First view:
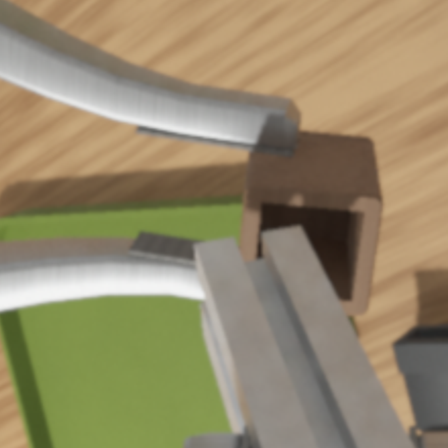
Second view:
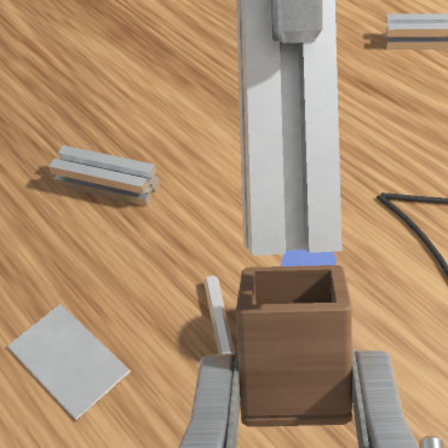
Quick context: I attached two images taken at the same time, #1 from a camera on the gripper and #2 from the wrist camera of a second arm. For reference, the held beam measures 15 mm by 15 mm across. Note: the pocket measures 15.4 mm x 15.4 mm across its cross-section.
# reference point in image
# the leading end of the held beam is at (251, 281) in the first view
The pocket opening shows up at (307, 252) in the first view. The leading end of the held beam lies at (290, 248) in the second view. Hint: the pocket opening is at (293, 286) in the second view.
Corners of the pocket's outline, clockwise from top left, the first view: (261, 201), (364, 211), (352, 301), (252, 292)
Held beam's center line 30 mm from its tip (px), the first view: (302, 408)
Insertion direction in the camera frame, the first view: [0.00, -0.37, 0.93]
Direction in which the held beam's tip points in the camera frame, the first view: [-0.24, -0.38, 0.90]
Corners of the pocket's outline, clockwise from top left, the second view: (254, 271), (331, 269), (336, 302), (250, 304)
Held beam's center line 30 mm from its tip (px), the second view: (285, 76)
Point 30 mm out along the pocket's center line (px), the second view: (289, 130)
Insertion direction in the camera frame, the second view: [0.02, 0.97, 0.26]
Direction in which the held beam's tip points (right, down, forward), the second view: [0.03, 1.00, 0.02]
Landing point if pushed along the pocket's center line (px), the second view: (291, 304)
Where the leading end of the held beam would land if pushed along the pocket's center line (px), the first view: (254, 245)

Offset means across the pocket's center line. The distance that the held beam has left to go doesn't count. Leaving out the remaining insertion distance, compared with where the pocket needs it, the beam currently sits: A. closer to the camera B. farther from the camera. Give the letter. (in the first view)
A

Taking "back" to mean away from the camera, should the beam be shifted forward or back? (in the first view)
back

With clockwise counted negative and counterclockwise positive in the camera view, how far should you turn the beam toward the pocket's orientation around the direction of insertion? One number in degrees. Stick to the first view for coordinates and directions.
-9°

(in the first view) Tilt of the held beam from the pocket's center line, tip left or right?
Left

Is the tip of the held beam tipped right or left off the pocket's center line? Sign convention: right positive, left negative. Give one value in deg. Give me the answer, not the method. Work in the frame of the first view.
-14

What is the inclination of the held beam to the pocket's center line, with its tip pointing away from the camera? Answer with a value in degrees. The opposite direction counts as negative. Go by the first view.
-1
